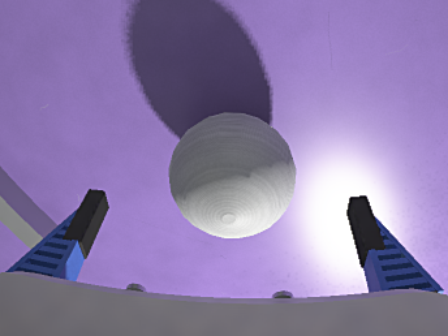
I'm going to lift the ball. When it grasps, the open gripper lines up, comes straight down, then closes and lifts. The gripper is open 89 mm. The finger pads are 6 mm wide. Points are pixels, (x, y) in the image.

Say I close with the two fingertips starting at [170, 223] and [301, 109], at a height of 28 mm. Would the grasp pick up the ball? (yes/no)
yes
